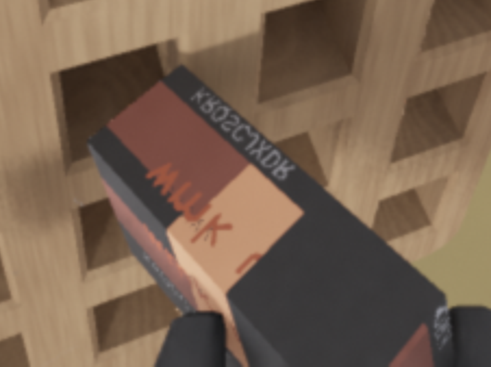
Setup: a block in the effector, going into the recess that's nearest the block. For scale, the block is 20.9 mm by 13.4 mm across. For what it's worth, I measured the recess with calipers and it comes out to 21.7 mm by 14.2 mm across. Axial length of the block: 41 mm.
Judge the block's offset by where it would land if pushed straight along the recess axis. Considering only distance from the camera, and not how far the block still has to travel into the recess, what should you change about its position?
Move it closer to the camera
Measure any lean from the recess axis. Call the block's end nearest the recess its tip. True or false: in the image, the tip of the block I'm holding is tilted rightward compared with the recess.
False
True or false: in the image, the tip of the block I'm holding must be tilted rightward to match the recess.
True
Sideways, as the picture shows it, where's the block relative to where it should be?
Too far right
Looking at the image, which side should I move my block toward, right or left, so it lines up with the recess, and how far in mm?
Left, 1.9 mm
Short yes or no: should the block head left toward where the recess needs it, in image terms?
Yes
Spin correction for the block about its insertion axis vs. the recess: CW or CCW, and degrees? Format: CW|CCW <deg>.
CW 7
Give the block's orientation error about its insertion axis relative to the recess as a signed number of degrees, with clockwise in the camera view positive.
-7°
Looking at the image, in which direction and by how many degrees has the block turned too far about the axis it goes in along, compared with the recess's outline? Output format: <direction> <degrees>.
counterclockwise 7
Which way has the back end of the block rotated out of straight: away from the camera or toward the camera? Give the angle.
Toward the camera, 14°
